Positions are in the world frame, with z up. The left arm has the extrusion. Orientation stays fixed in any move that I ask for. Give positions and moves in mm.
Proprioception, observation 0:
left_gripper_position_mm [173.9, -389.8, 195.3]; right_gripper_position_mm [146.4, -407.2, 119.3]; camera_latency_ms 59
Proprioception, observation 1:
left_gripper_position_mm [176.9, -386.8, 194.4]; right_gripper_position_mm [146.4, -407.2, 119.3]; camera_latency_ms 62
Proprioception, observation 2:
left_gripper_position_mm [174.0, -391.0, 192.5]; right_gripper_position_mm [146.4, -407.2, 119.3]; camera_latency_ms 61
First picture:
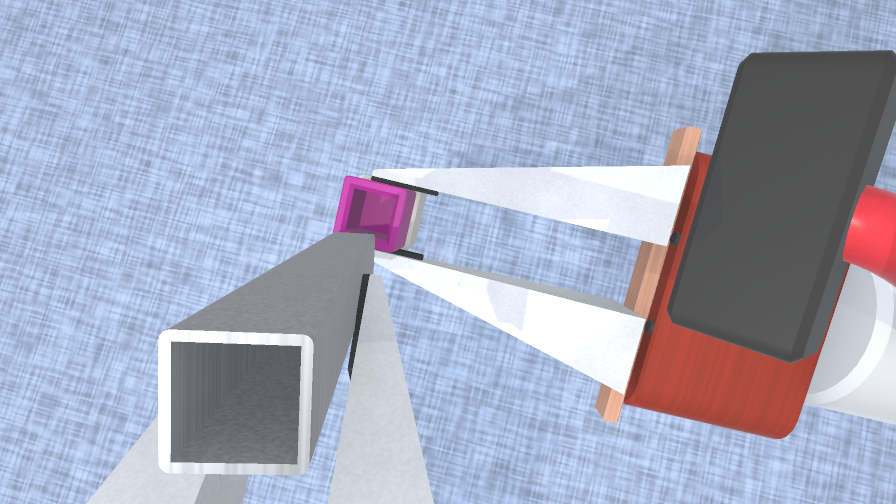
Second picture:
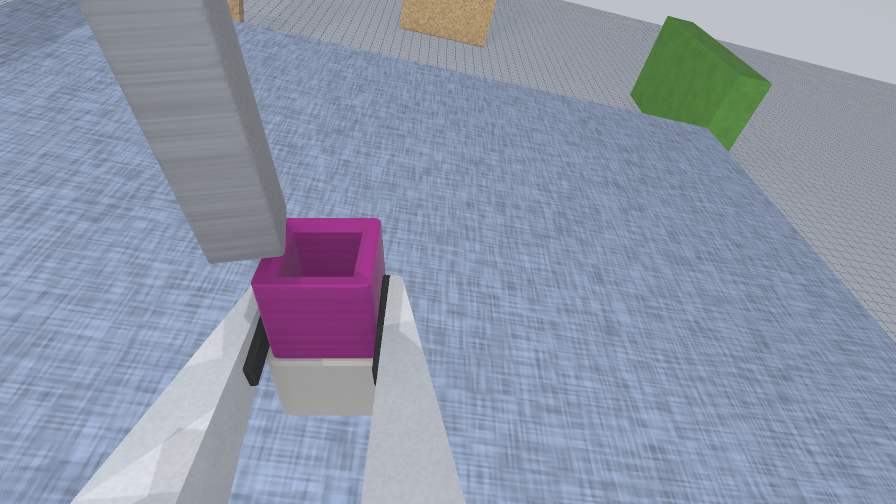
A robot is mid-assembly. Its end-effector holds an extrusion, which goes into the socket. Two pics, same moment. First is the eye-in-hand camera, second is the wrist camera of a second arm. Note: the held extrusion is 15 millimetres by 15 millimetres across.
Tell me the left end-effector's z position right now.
192.5 mm
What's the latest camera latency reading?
61 ms
